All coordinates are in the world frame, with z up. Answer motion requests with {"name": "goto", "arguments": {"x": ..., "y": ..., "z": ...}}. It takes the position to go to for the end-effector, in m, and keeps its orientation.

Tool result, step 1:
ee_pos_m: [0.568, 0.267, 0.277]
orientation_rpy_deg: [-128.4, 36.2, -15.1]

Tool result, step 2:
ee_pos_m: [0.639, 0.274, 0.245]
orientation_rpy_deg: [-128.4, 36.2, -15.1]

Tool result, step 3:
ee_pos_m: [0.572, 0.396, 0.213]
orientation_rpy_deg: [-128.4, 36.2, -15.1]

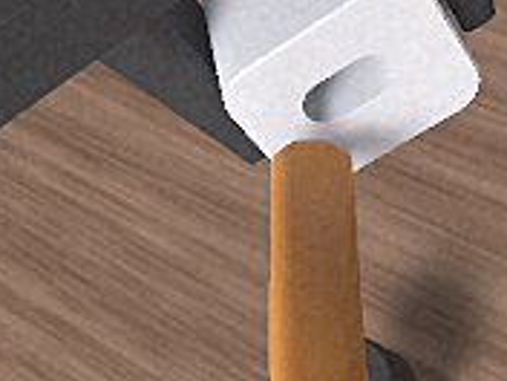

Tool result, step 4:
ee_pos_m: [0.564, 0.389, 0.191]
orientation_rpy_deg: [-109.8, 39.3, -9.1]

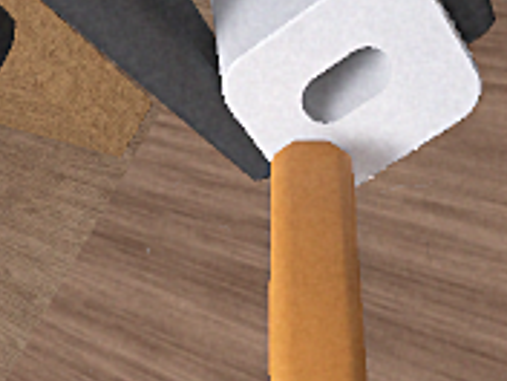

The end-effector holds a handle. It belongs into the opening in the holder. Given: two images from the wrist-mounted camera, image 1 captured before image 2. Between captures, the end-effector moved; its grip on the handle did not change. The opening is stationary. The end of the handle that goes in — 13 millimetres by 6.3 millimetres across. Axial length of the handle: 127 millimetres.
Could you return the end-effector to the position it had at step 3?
{"name": "goto", "arguments": {"x": 0.572, "y": 0.396, "z": 0.213}}
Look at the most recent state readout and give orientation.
[-109.8, 39.3, -9.1]
